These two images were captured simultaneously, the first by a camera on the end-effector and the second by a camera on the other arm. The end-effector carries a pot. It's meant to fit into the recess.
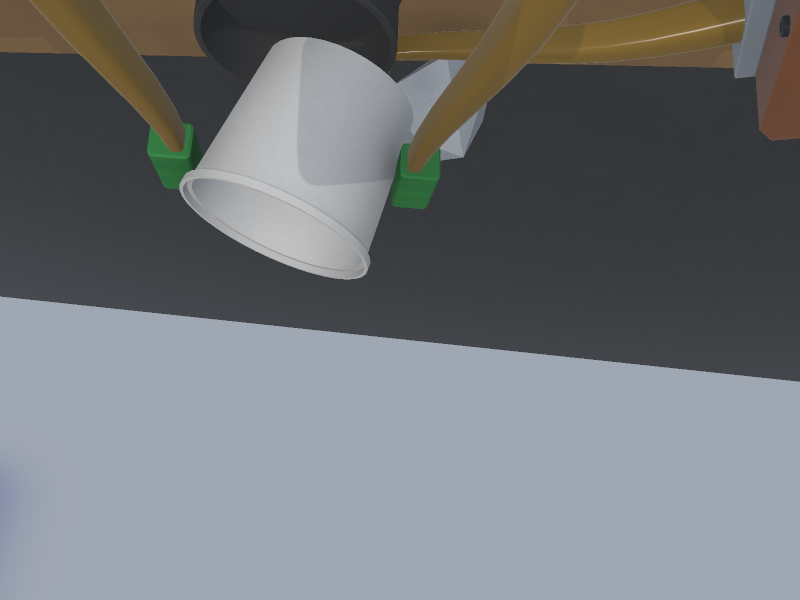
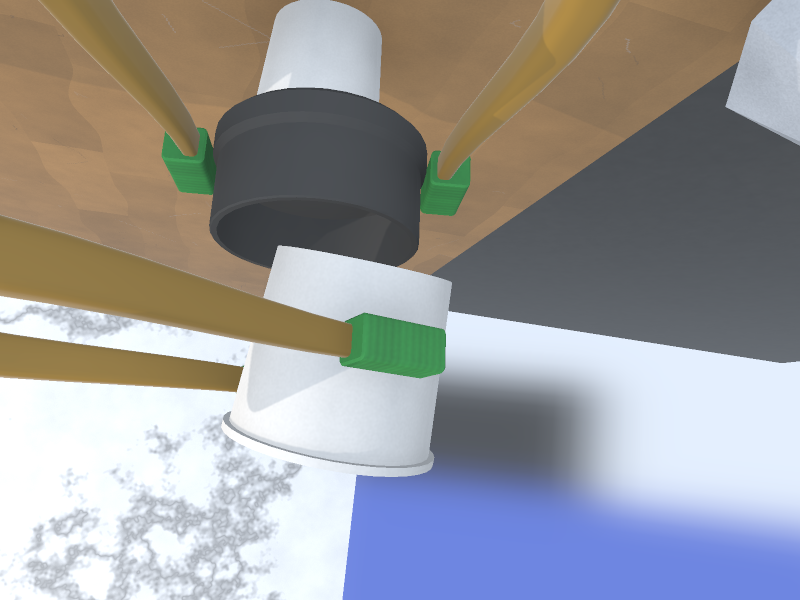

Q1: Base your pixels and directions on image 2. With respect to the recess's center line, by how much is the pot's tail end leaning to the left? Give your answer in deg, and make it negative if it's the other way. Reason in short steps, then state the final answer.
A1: Leading end at [365, 265]
30 mm back along its center line: [341, 381]
If it were straight, that would be at [358, 382]
The difference has a component of 16.6 px to the left
At about 4.08 px/mm, that's 16.6 / 4.08 = 4.1 mm
Its tail end leans asin(4.1 / 30) = 8° that way, so its leading end points to the right
Answer: 8

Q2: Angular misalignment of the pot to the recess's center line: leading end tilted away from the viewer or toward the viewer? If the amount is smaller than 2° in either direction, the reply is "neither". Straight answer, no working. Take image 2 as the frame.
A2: toward

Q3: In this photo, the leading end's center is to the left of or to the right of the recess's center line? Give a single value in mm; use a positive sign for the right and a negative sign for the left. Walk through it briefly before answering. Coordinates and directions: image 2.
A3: Leading end at [365, 265], recess at [315, 242]
Gap along the axis ≈ 8.1 mm
Pushed straight in, it lands at [367, 235]
Its miss has a component of 50.8 px to the right
Scale that way ≈ 3.86 px/mm
Offset = 50.8 / 3.86 = 13.2 mm
Answer: 13.2

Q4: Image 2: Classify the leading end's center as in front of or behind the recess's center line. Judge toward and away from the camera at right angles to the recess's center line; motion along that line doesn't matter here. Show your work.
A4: Image 2: leading end at [365, 265], recess at [315, 242]
Image 1: leading end at [340, 93], recess at [297, 46]
Let g be the gap along the axis, d the offset away from image 2's camera, and s the offset to the right in image 2
s ≈ 13.2 mm
In image 2 it looks 4.5 mm out along the axis: 0.93 g + 0.37 d - 0.01 s = 4.5
In image 1 it looks 13.1 mm across the axis (right is positive): -0.87 d + 0.5 s = 13.1
Solving: g = 8.0 mm, d = -7.5 mm
Answer: in front
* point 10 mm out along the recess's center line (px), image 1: [294, 78]
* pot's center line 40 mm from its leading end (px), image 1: [283, 214]
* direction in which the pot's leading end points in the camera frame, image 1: [0.36, -0.89, 0.27]
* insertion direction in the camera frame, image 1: [0.03, -0.97, 0.25]
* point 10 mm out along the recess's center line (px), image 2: [312, 278]
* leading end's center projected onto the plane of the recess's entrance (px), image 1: [341, 68]

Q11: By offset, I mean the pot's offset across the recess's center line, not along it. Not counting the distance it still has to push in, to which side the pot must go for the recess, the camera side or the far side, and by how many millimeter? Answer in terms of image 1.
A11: To the camera side, 8.1 mm.

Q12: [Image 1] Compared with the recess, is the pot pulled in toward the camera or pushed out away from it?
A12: Pushed out
